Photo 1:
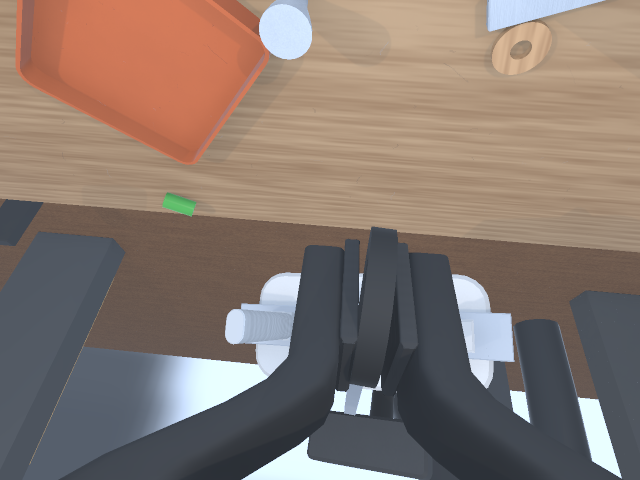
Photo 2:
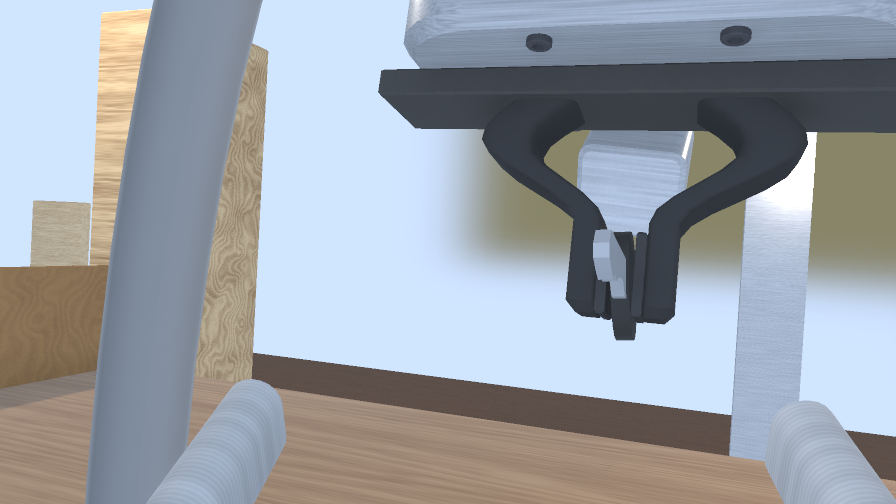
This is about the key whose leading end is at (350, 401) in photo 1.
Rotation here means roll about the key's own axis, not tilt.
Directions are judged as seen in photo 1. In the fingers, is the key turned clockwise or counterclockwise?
Clockwise
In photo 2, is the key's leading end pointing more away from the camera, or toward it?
Toward
